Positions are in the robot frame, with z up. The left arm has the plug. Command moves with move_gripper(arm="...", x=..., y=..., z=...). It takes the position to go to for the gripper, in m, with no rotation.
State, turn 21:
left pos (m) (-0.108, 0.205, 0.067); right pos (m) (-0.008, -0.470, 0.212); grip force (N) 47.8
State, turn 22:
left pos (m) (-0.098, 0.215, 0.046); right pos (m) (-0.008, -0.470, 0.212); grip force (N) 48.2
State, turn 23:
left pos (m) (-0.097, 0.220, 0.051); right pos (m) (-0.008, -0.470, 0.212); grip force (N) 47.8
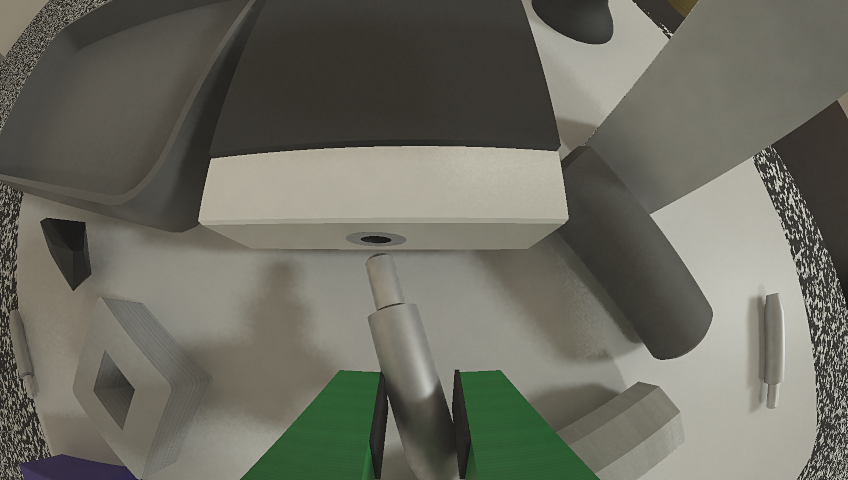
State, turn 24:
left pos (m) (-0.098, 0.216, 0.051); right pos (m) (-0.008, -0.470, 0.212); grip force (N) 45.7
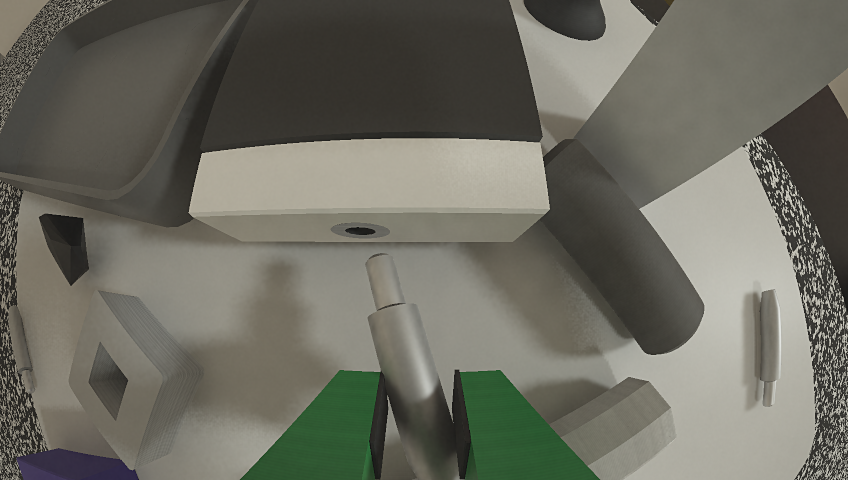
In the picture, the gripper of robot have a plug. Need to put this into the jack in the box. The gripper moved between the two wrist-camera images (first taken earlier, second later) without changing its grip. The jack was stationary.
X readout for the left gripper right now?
-0.098
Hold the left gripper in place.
move_gripper(arm="left", x=-0.098, y=0.216, z=0.051)
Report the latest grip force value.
45.7 N
